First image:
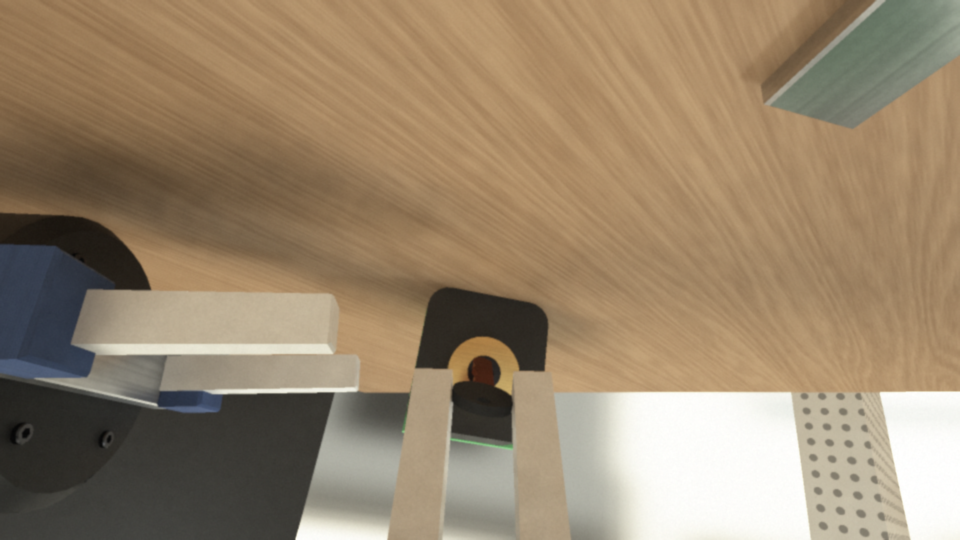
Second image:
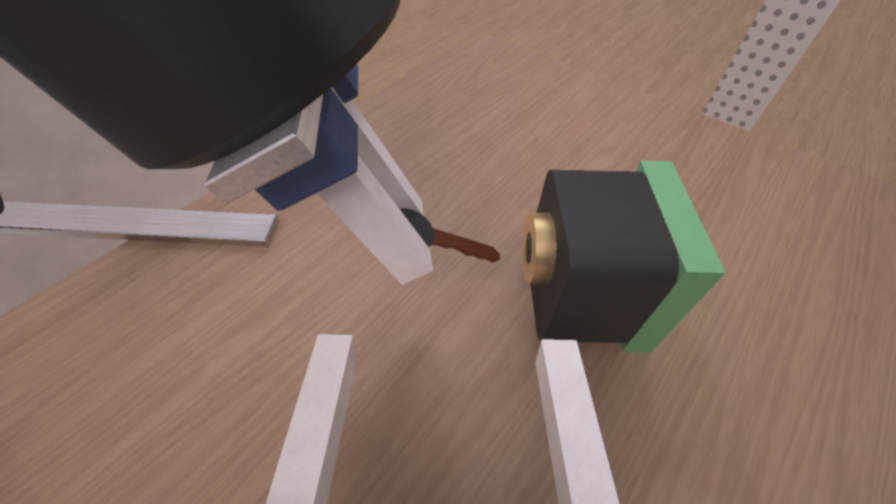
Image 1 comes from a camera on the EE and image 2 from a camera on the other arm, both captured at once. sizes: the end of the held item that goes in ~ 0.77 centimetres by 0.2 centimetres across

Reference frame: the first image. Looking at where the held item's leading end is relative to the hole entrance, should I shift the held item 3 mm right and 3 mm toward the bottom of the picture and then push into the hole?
No. Swing the held item's rear end 8° right and 27° toward the top of the picture, pivoting on its leading end. Roll it 2° counterclockwise, as seen from its rear end. Then make that move, and slide it straight in.
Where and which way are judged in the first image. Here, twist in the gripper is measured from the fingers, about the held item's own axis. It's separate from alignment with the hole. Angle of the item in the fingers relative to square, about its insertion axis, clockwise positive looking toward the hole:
+12°
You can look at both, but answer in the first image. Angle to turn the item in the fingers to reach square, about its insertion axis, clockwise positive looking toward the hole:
-12°
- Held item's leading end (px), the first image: (480, 359)
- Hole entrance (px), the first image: (484, 372)
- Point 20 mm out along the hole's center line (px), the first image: (493, 362)
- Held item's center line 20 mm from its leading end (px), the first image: (481, 376)
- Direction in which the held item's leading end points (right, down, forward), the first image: [-0.01, -0.08, 1.00]
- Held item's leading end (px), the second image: (498, 257)
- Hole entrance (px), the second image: (528, 248)
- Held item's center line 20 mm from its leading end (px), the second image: (456, 244)
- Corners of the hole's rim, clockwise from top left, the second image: (528, 238), (530, 254), (529, 257), (527, 242)
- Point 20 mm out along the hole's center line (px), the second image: (479, 246)
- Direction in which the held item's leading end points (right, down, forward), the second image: [0.88, 0.26, 0.41]
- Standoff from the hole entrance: 12 mm
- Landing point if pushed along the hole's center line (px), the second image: (528, 258)
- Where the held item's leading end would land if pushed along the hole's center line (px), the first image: (475, 365)
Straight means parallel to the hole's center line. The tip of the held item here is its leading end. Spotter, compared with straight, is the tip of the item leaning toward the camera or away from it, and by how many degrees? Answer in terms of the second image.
Away from the camera, 25°
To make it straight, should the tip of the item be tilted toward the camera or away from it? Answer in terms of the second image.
The tip should be tilted 25° toward the camera.
